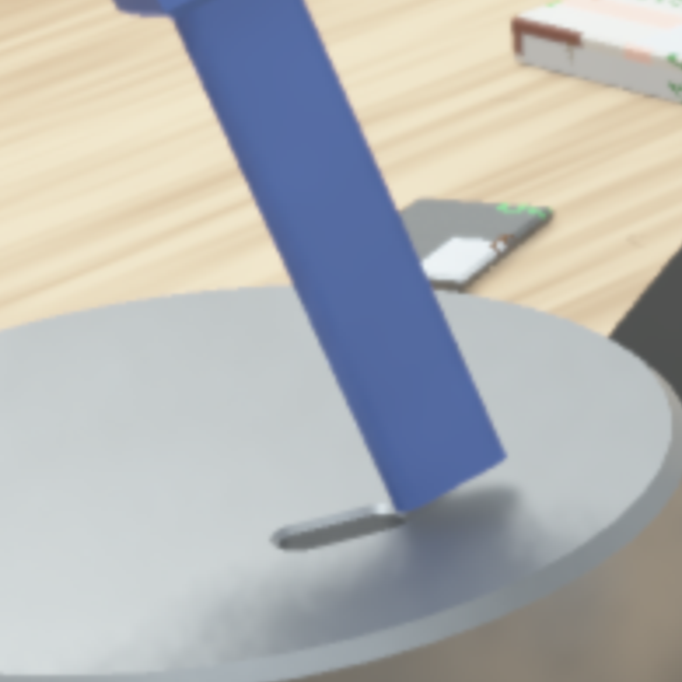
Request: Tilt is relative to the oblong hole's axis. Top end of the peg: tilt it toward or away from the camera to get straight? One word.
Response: toward
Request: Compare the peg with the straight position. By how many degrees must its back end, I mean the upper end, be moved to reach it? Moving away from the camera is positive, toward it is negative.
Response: -7.6°
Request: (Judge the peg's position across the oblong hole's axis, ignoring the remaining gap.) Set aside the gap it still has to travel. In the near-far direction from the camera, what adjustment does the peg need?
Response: Move it nearer the camera.
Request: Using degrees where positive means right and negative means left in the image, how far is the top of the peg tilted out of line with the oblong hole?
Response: -17.4°
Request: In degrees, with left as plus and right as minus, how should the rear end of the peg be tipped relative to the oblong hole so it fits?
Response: -17.4°
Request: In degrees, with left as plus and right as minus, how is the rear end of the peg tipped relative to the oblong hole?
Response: +17.4°
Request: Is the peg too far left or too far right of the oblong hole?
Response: right
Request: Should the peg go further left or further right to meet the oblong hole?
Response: left
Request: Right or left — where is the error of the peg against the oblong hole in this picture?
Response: Right
